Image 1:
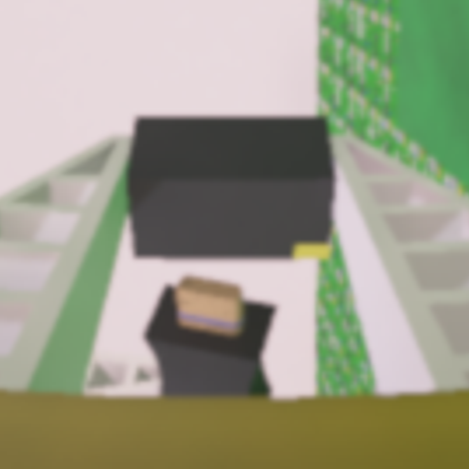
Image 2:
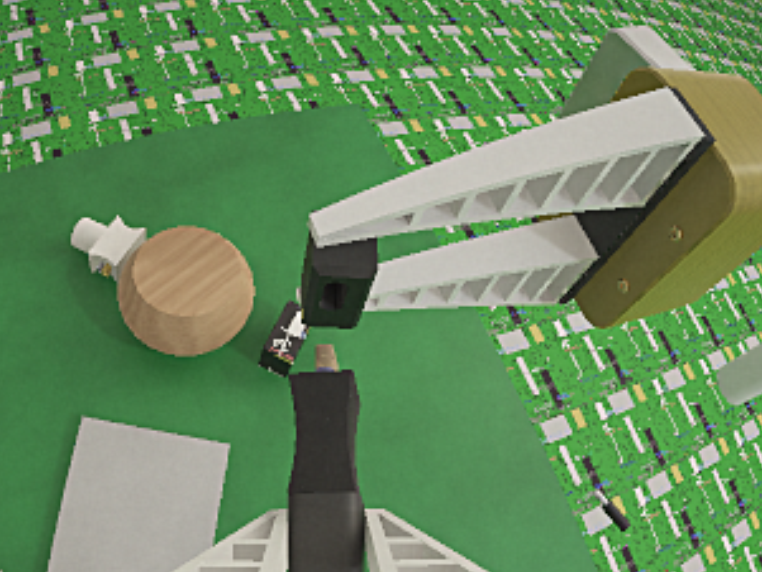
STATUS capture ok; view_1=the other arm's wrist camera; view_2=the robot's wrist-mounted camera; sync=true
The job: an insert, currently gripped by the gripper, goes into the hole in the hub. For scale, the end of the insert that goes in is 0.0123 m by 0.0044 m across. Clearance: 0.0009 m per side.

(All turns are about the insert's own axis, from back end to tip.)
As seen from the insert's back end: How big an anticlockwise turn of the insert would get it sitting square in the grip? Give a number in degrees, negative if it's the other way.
-7
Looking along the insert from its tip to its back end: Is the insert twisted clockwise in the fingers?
yes
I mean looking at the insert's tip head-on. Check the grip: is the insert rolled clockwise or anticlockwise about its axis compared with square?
clockwise
